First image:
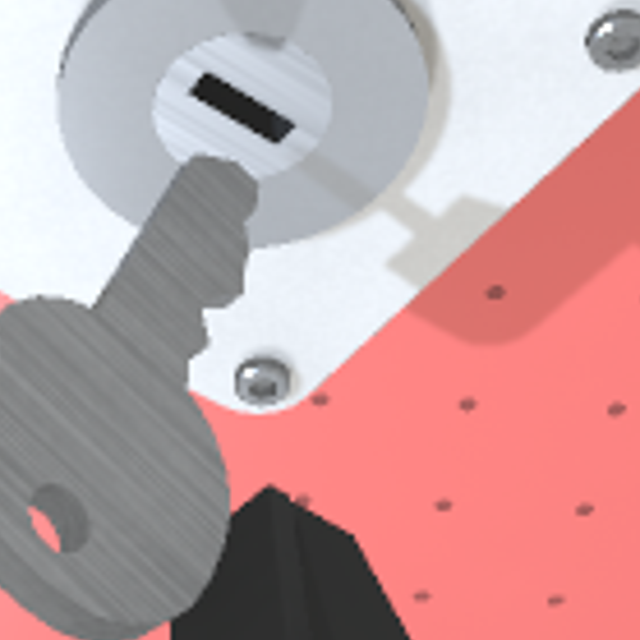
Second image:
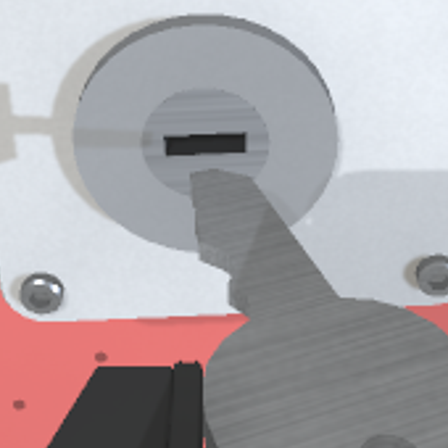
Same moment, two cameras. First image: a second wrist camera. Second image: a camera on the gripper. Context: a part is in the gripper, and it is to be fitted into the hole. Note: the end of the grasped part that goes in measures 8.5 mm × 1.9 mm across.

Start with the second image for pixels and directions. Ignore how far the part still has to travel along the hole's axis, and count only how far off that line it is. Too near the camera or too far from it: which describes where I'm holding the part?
Too near the camera.
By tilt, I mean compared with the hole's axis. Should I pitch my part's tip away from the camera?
No.
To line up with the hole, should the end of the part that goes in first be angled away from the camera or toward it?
toward
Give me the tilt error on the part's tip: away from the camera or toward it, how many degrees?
Away from the camera, 10°
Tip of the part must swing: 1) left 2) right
2
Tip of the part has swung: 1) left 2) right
1
